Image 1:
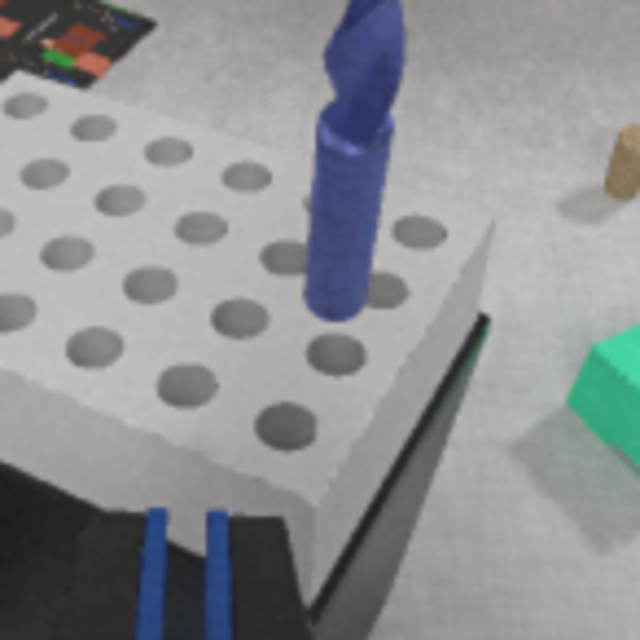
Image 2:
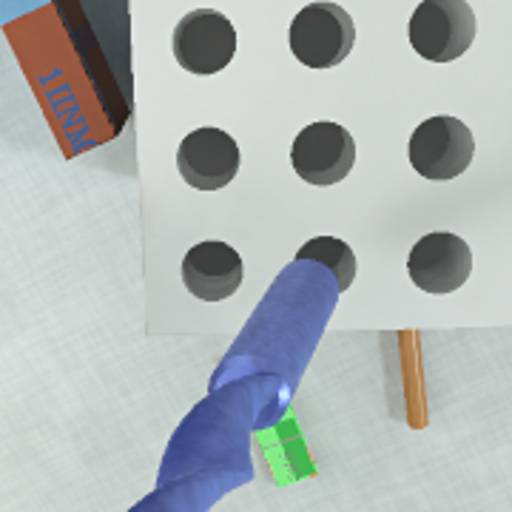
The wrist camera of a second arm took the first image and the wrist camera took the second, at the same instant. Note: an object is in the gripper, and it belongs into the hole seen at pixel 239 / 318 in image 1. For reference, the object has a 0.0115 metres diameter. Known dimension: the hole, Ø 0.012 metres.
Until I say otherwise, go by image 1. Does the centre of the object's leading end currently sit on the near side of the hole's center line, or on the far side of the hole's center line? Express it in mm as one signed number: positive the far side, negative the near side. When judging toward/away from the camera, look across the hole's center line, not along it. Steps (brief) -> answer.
Leading end at [334, 298], hole at [239, 318]
Gap along the axis ≈ 18.2 mm
Pushed straight in, it lands at [329, 368]
Its miss has a component of 46.9 px to the near side
Scale that way ≈ 3.55 px/mm
Offset = 46.9 / 3.55 = 13.2 mm
=> -13.2
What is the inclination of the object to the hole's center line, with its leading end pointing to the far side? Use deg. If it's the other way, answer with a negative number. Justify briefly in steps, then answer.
Leading end at [334, 298]
50 mm back along its center line: [356, 113]
If it were straight, that would be at [352, 59]
The difference has a component of 45.4 px to the near side
At about 3.6 px/mm, that's 45.4 / 3.6 = 12.6 mm
Its back end leans asin(12.6 / 50) = 15° that way, so its leading end points to the far side
=> 15
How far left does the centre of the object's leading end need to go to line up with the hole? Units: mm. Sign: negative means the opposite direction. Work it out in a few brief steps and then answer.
Leading end at [334, 298], hole at [239, 318]
Gap along the axis ≈ 18.2 mm
Pushed straight in, it lands at [329, 368]
Its miss has a component of 91.0 px right
Scale that way ≈ 5.06 px/mm
Offset = 91.0 / 5.06 = 18.0 mm
=> 18.0
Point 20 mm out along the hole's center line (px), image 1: [240, 241]
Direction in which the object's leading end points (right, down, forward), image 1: [0.05, 0.55, 0.83]
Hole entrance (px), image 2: [323, 153]
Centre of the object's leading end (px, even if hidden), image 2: [307, 288]
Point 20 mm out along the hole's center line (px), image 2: [331, 162]
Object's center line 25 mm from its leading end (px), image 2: [279, 337]
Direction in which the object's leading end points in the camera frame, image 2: [0.32, -0.35, 0.88]
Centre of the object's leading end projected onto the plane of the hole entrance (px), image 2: [302, 270]
